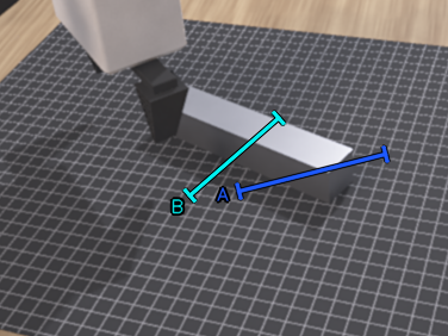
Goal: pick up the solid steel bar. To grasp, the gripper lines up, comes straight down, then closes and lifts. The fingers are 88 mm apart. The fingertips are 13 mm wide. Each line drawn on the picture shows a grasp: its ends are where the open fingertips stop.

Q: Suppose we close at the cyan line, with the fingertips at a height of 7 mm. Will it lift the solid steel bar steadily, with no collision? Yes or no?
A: Yes
